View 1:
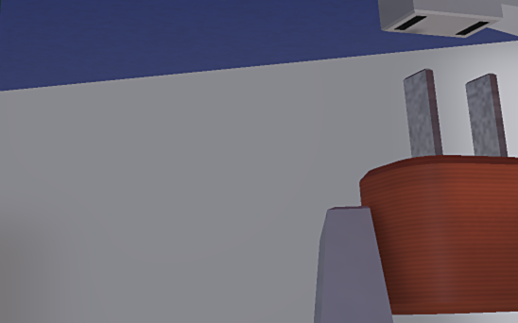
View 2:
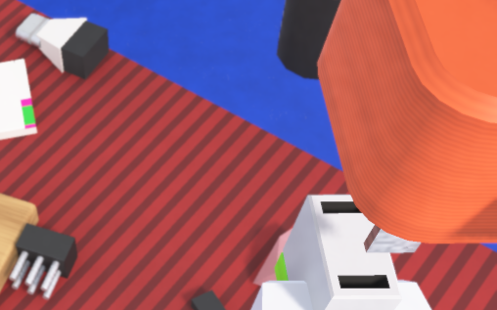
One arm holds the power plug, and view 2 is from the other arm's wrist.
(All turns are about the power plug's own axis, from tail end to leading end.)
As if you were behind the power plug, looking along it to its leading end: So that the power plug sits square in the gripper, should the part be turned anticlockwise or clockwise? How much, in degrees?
Anticlockwise, 19.5°
